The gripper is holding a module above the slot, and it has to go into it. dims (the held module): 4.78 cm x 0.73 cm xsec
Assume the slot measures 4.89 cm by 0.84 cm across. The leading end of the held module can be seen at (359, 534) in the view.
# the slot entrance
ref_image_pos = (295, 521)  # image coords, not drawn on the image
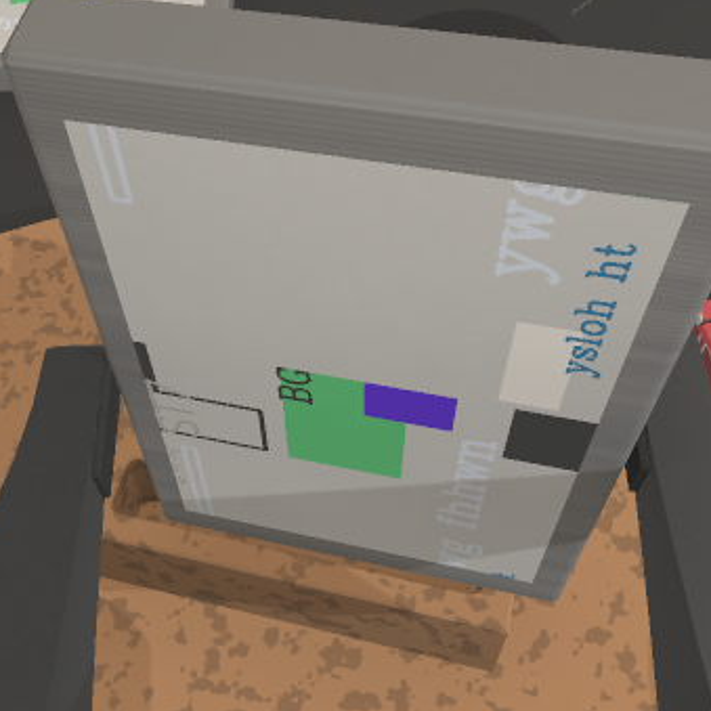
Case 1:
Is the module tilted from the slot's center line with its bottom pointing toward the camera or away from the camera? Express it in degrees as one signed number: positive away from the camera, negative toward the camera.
+1

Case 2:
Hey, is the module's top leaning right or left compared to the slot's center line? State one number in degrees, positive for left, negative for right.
0

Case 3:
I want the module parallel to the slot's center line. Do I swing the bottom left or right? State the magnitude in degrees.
0 degrees

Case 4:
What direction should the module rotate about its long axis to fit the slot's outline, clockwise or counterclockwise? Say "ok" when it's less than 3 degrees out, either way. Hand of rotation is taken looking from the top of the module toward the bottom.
ok

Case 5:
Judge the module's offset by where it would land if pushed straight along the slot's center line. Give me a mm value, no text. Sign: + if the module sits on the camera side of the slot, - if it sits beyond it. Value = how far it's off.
5

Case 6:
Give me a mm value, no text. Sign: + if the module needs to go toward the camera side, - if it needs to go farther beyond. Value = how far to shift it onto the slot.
-5

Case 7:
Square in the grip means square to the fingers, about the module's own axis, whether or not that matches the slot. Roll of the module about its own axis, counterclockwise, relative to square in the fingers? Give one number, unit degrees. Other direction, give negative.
-13

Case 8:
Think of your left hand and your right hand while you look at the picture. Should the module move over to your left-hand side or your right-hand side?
It should move over to the left-hand side.
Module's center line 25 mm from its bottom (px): (361, 430)
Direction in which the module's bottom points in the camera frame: [0.08, 0.49, 0.87]
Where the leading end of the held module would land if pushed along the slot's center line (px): (358, 556)
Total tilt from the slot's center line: 1 degree
